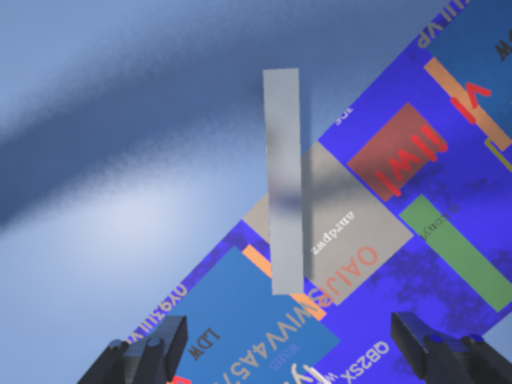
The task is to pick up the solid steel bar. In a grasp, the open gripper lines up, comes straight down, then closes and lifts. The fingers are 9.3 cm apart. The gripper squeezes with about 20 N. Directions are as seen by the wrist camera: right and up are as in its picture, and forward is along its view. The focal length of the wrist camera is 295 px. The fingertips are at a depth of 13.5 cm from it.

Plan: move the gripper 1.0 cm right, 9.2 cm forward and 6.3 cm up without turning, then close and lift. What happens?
The fingers miss it, and close on air.
